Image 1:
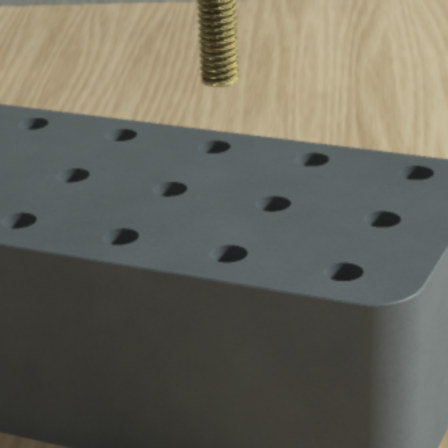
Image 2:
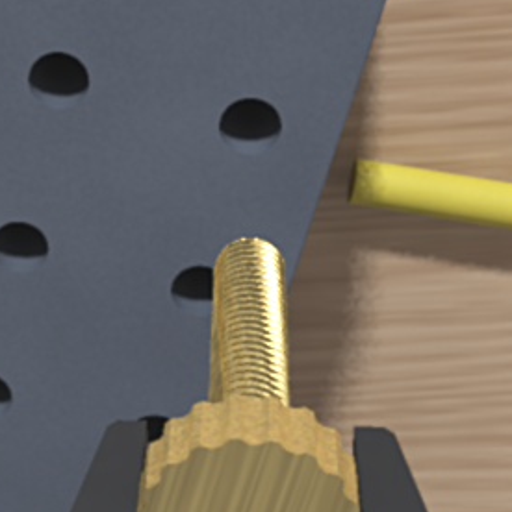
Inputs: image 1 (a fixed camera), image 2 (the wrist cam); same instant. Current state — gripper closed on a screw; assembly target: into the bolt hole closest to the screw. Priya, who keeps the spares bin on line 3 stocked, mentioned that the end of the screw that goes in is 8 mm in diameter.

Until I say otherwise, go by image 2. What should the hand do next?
It's lined up and straight, so guide it straight in.
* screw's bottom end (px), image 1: (219,80)
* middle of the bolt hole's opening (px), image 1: (228,253)
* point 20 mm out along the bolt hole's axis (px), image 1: (224,168)
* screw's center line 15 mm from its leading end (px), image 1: (216,6)
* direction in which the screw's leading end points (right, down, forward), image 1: [0.05, 0.83, 0.56]
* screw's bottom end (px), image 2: (250,267)
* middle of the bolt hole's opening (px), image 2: (250,126)
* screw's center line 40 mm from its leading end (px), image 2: (248,479)
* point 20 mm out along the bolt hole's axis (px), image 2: (250,191)
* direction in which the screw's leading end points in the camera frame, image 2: [0.14, -0.45, 0.88]
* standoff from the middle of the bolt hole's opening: 0.0393 m
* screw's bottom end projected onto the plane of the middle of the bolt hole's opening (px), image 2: (250,127)
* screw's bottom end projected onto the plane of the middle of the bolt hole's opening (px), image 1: (227,253)
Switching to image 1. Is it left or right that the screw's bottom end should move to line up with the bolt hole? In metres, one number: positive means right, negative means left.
0.0002
